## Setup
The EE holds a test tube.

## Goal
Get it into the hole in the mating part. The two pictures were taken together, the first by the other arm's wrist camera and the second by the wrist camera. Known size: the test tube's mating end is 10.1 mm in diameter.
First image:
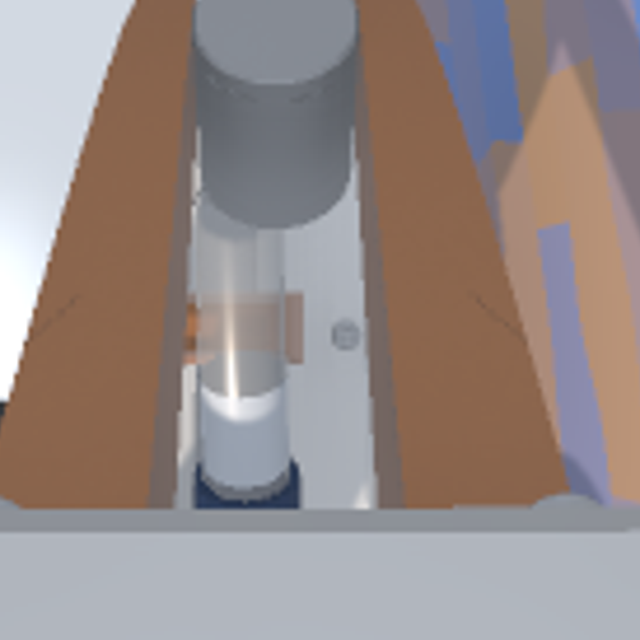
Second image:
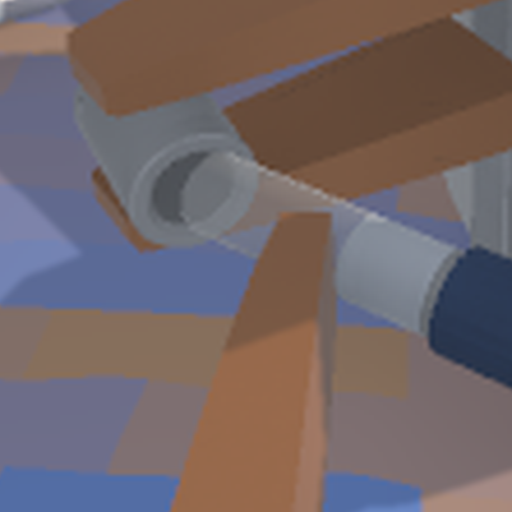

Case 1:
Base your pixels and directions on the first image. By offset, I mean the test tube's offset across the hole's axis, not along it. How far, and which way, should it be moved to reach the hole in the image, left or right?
4.4 mm right
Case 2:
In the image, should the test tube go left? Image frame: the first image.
No
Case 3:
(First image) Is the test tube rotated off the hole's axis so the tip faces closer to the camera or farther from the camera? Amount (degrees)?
30° farther
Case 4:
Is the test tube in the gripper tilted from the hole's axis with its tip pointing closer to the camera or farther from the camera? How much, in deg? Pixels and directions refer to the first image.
30° farther
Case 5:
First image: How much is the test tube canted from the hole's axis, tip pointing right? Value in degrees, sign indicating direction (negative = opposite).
-1
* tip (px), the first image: (237, 193)
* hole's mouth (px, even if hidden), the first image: (275, 167)
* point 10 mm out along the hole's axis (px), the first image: (275, 221)
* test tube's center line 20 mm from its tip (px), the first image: (242, 356)
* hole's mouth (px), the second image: (196, 193)
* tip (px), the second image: (206, 189)
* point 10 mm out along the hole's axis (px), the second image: (226, 240)
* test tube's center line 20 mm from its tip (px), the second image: (344, 250)
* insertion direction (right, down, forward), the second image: [-0.49, -0.49, 0.72]
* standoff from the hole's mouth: 5.1 mm
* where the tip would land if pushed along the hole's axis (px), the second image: (191, 166)
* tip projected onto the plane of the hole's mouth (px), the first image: (236, 165)
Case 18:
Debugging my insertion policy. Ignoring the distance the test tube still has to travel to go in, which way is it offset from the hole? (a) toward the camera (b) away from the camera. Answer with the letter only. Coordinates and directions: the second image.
a
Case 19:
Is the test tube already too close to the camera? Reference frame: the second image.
Yes
